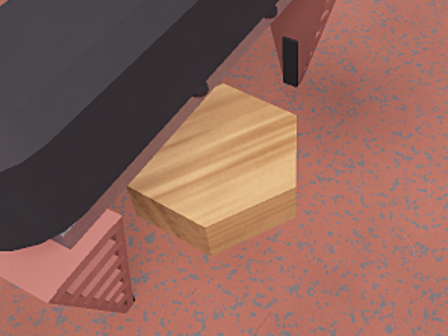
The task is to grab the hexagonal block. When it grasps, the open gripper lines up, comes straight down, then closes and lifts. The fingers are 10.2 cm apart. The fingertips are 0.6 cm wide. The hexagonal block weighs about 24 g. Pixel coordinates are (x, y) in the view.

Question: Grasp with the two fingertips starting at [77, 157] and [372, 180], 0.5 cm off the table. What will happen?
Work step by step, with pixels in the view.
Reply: Way in: clear.
The fingers overlap it by 1.2 cm from their tips.
Width at the pads: 5.2 cm
Once gripped, the pads press on it about 5° from head-on.
Weight: about 24 g
Center of mass: [217, 164], 0.1 cm horizontally from the middle of where it's gripped
The pads can hold that.
Answer: It's held firmly, and lifts cleanly.
